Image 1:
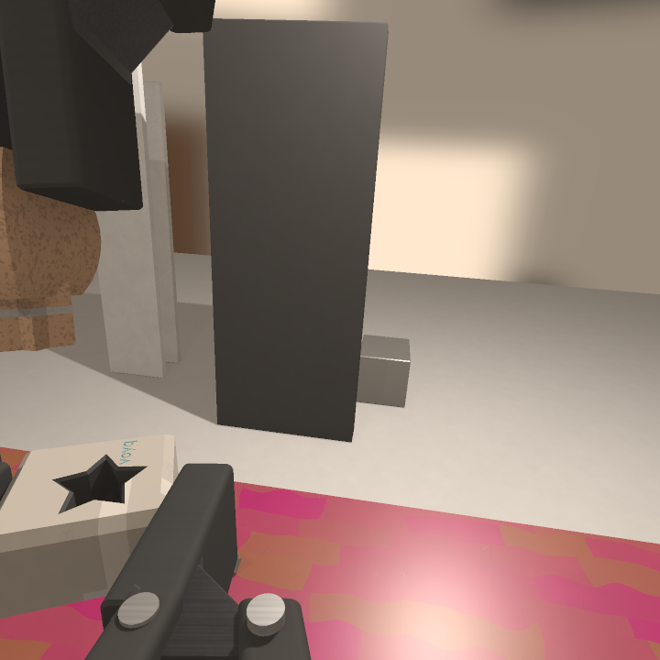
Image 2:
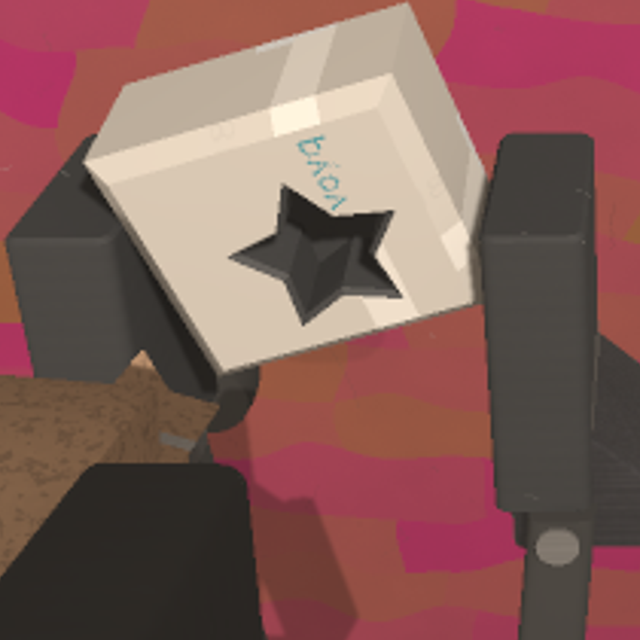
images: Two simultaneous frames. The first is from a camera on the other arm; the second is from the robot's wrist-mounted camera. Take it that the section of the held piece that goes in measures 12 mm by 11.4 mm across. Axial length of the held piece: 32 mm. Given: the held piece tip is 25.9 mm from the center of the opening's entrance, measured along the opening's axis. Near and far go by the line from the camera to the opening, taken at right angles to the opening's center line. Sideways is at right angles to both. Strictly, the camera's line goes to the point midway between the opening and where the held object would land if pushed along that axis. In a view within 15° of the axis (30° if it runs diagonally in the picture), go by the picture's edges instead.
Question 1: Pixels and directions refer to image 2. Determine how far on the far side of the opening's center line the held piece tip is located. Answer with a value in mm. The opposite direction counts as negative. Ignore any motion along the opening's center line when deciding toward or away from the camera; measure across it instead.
-0.2

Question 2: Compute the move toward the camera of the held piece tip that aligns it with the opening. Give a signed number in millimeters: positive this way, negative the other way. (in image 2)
-0.2

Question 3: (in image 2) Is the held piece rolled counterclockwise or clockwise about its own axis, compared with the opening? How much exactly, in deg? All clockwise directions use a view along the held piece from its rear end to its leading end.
Clockwise, 21.9°

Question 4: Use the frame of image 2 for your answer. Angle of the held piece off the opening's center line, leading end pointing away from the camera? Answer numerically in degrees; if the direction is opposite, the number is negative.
11.3

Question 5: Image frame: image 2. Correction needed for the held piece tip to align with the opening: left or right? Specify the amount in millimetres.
Right, 10.0 mm

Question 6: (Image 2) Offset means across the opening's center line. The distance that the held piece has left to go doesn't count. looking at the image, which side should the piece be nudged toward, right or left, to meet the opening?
right

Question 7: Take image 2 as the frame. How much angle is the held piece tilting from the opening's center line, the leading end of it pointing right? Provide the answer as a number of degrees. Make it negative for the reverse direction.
9.4

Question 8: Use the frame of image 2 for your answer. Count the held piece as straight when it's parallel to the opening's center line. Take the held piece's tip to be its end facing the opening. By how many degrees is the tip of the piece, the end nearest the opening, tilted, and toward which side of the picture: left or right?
9.4° to the right

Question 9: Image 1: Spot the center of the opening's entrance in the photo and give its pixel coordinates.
(98, 481)

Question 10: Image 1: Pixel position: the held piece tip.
(37, 347)

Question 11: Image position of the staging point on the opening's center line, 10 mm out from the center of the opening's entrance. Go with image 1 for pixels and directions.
(91, 437)

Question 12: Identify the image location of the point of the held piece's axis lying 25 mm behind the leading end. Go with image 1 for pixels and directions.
(20, 203)

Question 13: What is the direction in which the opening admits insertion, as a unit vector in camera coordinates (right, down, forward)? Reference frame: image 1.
[-0.04, 0.94, 0.35]

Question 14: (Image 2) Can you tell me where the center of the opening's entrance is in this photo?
(322, 256)

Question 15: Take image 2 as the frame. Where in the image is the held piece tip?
(145, 419)

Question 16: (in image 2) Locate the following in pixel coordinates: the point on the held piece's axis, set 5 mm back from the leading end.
(120, 452)

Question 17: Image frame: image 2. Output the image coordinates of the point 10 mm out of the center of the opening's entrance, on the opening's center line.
(304, 323)

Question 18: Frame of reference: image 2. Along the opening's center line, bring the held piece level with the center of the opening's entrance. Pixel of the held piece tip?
(217, 226)

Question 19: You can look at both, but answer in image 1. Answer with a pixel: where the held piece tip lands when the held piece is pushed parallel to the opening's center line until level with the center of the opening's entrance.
(61, 467)

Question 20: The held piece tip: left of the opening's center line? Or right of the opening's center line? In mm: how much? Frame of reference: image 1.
Left, 5.6 mm

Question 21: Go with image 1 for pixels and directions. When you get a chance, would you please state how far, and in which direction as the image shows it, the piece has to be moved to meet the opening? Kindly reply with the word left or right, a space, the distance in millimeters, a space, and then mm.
right 5.6 mm
